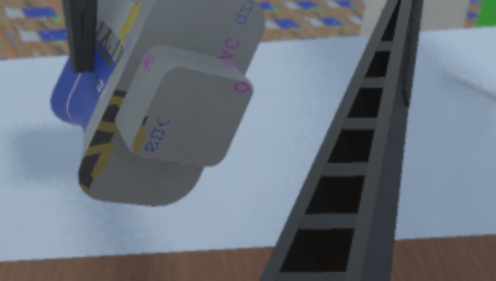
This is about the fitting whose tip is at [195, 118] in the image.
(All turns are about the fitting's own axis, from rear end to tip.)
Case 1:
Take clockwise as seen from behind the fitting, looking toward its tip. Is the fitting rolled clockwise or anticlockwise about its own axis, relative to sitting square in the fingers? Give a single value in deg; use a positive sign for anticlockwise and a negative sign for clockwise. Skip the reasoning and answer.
+16
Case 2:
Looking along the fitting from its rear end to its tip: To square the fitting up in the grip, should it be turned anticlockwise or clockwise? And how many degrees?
Clockwise, 16 degrees
